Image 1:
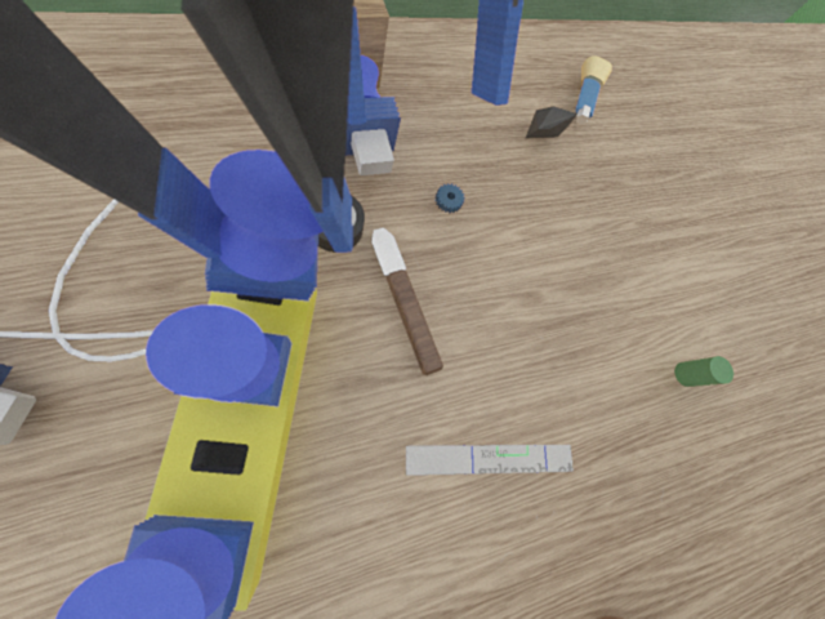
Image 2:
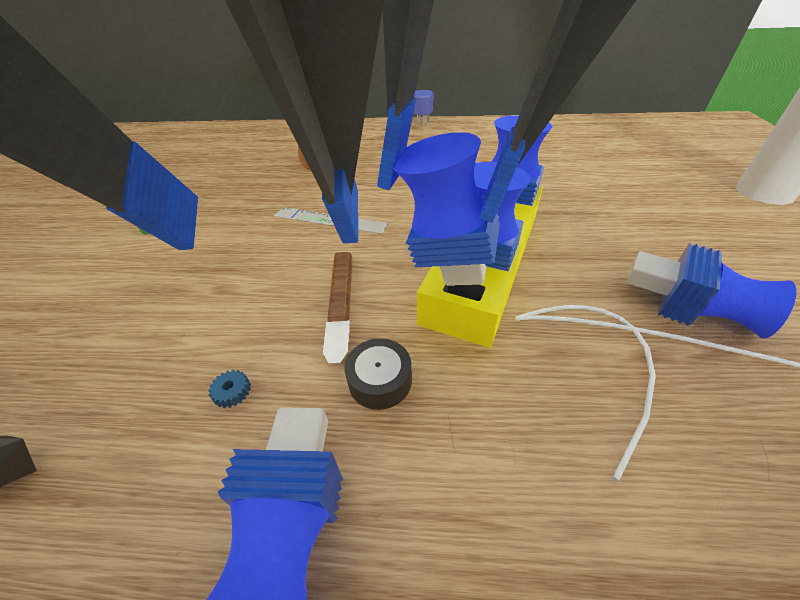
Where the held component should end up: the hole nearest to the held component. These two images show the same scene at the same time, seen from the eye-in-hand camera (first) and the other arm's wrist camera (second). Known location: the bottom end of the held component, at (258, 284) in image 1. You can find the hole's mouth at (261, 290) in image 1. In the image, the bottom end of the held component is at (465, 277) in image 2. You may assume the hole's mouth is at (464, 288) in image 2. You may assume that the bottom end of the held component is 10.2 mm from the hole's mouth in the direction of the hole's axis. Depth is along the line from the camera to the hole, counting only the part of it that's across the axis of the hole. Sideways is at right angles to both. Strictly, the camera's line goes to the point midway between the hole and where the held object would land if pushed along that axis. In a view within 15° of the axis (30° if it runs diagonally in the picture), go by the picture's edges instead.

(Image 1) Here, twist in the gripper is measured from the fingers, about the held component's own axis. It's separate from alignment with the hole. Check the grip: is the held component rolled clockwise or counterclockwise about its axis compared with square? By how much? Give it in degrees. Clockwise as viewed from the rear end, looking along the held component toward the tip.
Counterclockwise, 2.1°
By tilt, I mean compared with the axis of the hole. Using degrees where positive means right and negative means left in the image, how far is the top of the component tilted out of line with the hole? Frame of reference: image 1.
14.9°
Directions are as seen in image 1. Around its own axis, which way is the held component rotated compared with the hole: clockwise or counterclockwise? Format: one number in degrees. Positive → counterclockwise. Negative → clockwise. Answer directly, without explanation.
8.9
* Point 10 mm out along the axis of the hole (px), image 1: (258, 284)
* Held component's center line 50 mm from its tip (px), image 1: (268, 238)
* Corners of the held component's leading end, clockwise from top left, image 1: (236, 270), (281, 275), (280, 298), (233, 293)
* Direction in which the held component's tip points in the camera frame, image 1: [-0.43, 0.34, 0.84]
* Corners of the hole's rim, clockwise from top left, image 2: (449, 276), (486, 286), (480, 301), (441, 291)
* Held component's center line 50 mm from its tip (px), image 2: (448, 209)
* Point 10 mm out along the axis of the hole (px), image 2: (465, 277)
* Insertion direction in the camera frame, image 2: [0.04, 0.70, 0.71]
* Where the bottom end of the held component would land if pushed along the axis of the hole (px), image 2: (463, 288)
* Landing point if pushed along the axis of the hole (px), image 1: (262, 290)
